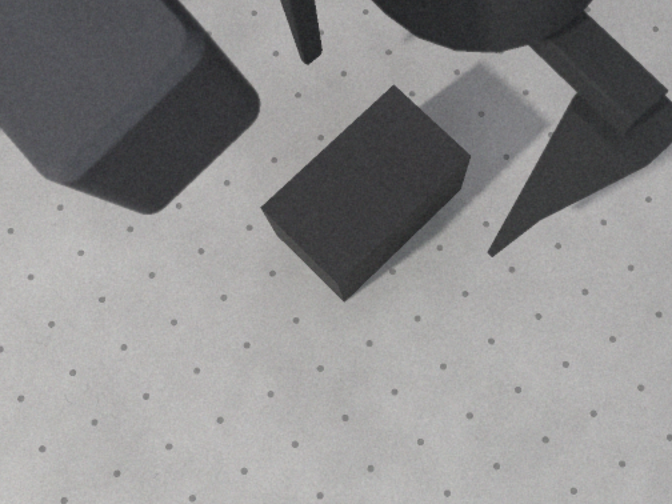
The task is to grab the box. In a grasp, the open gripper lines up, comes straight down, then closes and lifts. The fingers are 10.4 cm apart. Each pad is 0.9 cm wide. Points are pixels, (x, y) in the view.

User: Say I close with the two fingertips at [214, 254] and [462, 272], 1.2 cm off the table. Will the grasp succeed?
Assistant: No
